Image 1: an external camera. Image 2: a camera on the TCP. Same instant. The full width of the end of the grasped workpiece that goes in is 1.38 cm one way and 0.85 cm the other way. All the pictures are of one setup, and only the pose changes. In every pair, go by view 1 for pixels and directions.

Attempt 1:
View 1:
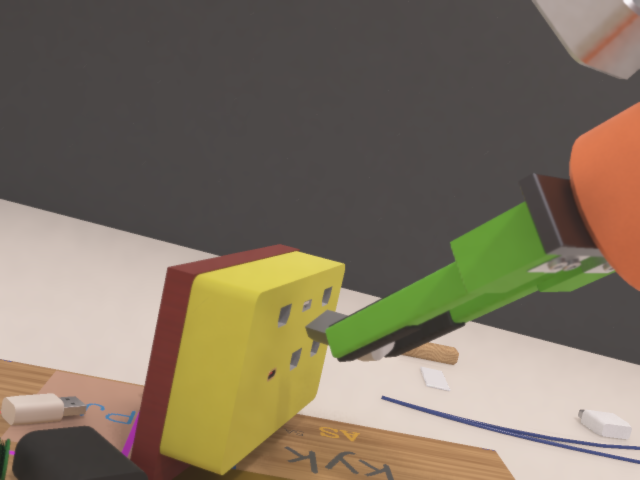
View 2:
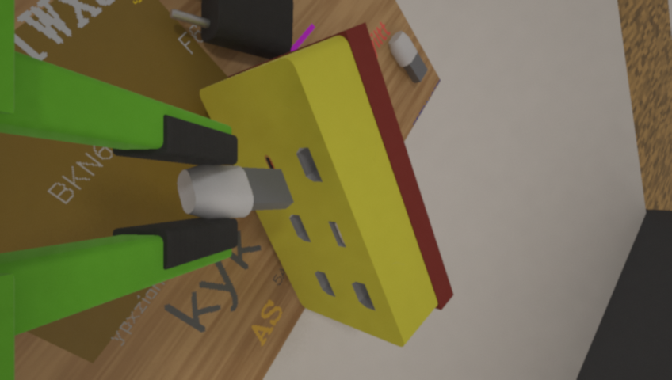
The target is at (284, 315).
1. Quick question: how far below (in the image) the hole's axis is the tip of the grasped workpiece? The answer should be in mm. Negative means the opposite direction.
+0.3
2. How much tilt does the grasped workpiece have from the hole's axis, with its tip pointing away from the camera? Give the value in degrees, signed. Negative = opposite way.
+30
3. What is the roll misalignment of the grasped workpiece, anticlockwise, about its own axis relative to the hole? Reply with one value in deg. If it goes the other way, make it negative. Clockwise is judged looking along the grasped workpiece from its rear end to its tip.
+30
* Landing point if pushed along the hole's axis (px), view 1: (286, 317)
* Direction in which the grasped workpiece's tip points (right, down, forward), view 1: [-0.69, -0.14, 0.71]
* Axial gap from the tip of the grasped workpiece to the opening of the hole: 14.7 mm

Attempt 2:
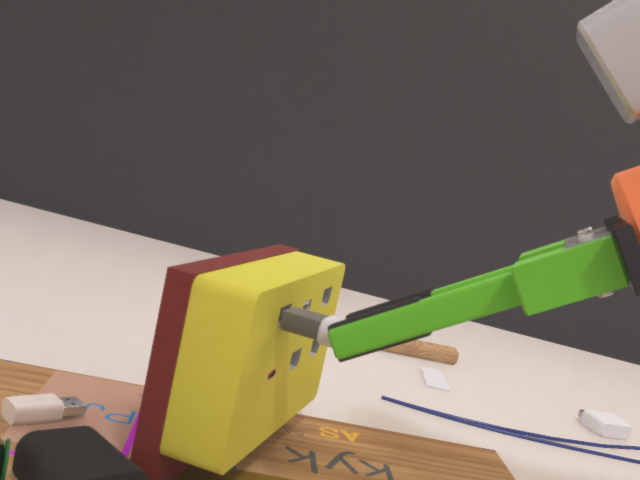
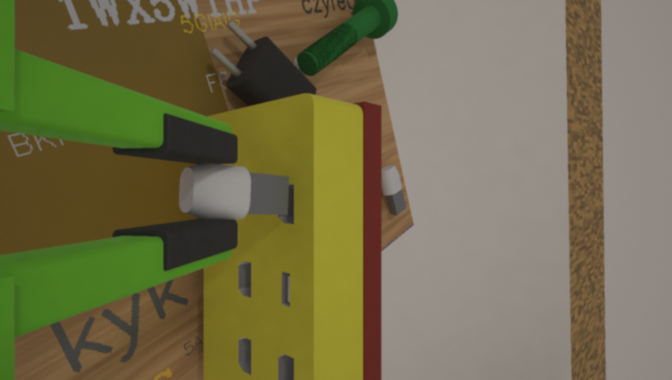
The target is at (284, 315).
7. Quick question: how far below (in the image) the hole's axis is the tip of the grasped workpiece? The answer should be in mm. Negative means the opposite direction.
+0.7
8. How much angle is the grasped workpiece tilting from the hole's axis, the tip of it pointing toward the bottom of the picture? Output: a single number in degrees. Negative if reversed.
0
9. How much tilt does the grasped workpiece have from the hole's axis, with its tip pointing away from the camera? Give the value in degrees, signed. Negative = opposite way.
+3
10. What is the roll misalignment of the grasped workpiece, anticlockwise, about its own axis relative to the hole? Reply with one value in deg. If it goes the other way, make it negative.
0
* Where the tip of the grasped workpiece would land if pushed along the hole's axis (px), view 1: (281, 316)
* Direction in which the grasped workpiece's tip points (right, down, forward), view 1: [-0.92, -0.24, 0.32]
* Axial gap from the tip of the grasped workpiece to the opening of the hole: 2.3 mm

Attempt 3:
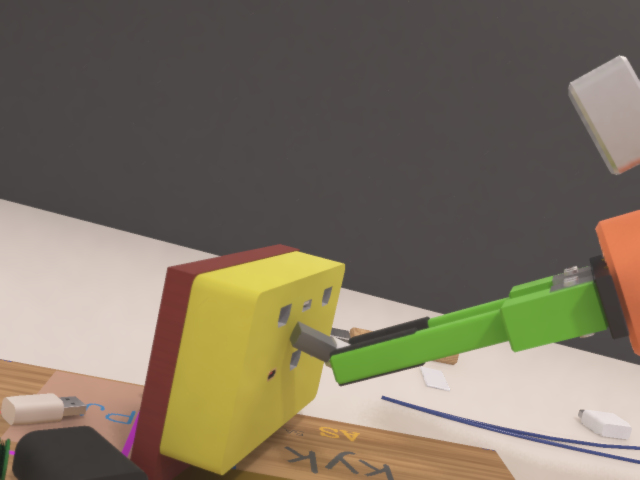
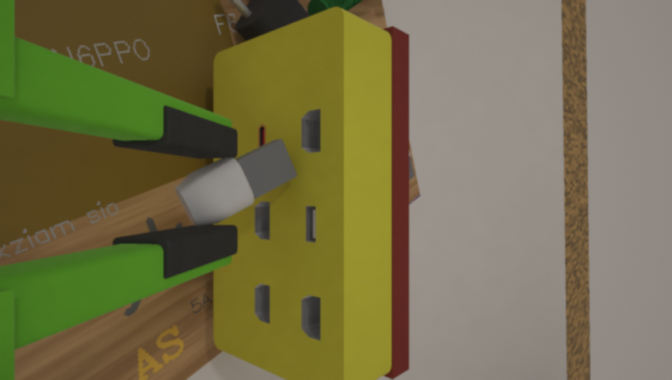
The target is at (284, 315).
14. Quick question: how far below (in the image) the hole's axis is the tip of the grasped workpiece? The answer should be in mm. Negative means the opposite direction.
+6.4
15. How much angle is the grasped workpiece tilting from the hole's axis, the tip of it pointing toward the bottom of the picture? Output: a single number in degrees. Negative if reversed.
-9
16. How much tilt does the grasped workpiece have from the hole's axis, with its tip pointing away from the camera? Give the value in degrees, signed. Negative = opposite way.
-31
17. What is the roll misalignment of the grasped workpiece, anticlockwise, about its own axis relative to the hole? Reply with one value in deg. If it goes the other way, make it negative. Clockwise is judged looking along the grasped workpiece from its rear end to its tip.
-1
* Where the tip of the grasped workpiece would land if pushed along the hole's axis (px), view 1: (286, 331)
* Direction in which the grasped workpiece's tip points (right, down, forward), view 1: [-0.86, -0.44, -0.25]
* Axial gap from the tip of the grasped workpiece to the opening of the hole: 4.0 mm
